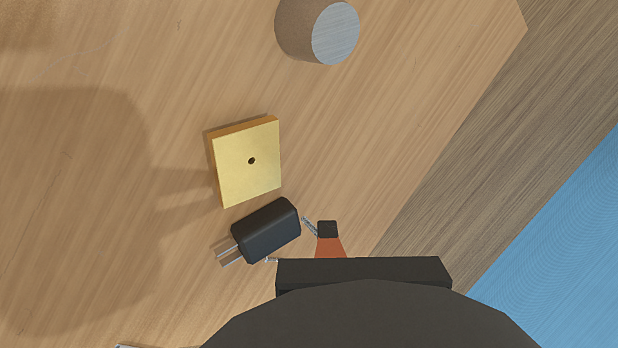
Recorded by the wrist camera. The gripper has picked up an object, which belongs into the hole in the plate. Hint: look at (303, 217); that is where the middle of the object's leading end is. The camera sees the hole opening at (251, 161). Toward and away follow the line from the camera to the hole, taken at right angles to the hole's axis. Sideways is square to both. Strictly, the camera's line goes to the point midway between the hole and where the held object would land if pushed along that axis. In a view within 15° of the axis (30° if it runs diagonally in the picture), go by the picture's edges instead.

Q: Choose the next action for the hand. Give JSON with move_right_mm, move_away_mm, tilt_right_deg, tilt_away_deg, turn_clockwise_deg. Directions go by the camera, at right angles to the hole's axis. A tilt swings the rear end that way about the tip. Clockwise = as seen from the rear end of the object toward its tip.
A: {"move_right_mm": 0.5, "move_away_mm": 0.4, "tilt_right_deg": 0, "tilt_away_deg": 0, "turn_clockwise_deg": 0}
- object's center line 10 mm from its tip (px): (315, 230)
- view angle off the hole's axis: 41°
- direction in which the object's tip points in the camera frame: [-0.55, -0.51, 0.66]
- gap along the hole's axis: 55.1 mm
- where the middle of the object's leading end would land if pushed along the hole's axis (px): (250, 161)
